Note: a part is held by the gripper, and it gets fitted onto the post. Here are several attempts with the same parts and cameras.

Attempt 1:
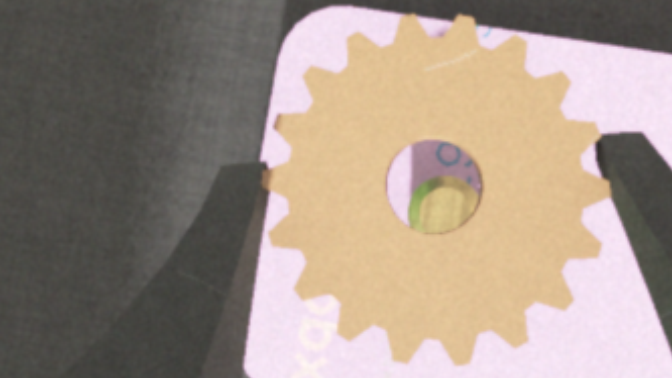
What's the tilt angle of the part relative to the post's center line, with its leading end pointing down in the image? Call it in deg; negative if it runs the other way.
0.0
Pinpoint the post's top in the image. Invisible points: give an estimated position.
(445, 214)

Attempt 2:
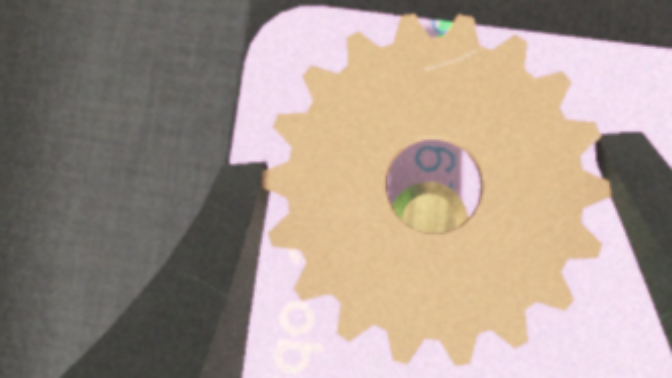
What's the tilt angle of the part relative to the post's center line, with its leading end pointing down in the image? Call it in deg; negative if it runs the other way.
-0.6
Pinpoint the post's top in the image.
(429, 222)

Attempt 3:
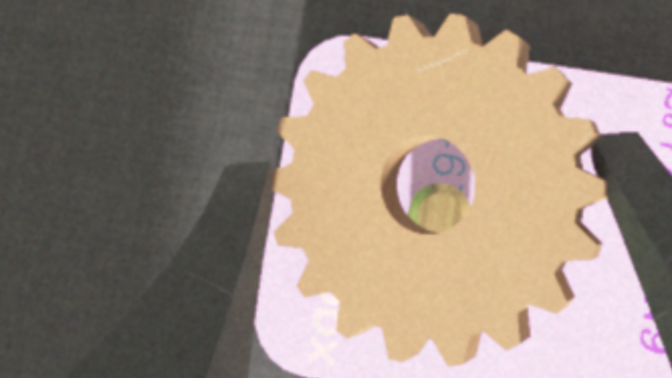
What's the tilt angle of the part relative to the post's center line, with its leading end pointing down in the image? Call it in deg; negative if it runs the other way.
-1.4
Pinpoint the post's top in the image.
(440, 216)

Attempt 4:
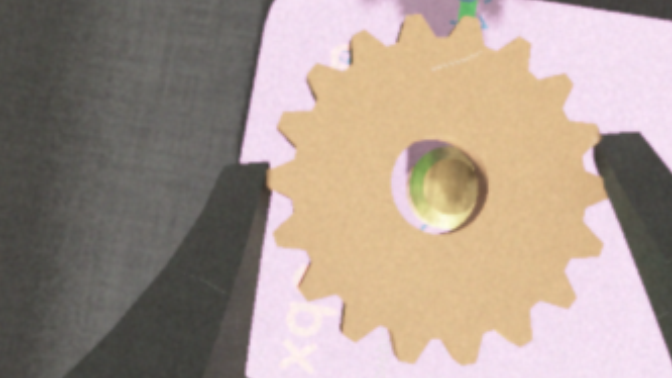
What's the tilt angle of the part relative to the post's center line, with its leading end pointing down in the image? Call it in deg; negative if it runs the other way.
0.2
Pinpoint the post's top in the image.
(451, 186)

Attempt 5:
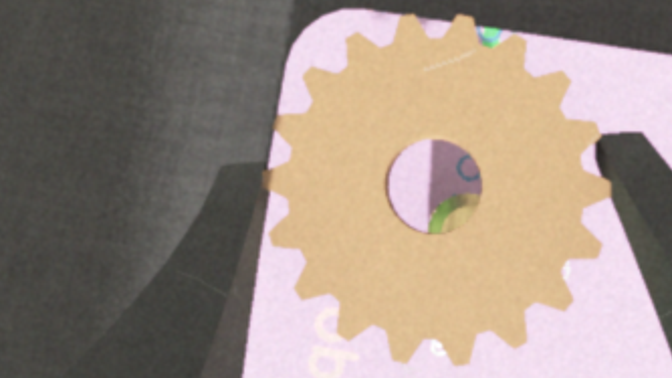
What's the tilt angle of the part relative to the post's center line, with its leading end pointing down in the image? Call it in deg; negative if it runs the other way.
-0.1
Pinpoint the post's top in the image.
(469, 235)

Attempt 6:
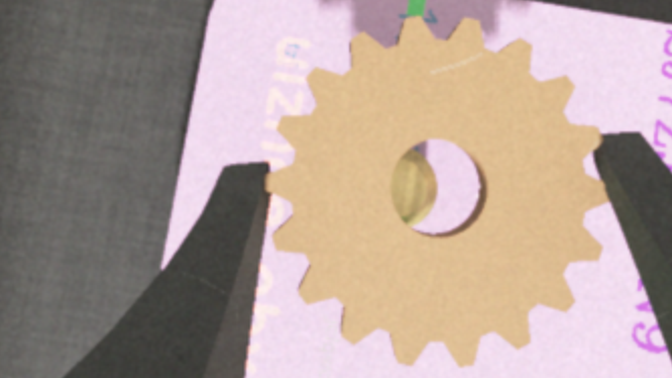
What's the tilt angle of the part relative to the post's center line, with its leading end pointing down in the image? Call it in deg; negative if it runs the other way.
-1.6
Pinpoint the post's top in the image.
(397, 187)

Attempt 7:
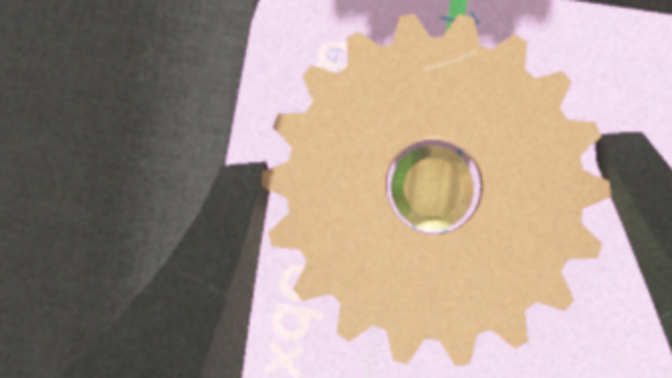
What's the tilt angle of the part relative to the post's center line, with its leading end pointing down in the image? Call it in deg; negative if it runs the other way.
0.0
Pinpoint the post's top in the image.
(432, 187)
